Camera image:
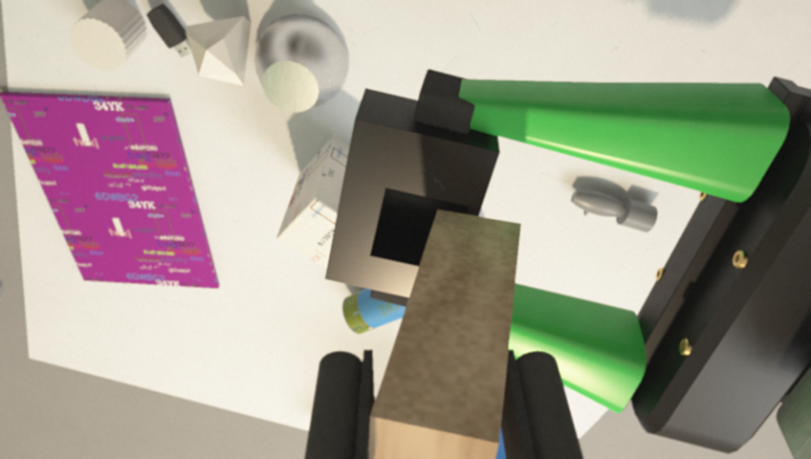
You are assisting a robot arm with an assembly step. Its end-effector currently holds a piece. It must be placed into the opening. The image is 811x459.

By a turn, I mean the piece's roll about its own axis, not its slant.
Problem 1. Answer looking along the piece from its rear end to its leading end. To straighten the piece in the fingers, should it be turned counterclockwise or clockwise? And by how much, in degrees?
counterclockwise, 4 degrees

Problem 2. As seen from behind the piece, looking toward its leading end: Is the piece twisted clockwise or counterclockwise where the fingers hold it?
clockwise

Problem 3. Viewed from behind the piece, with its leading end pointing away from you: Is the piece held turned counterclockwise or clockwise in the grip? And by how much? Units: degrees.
clockwise, 4 degrees

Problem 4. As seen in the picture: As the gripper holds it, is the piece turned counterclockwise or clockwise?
clockwise
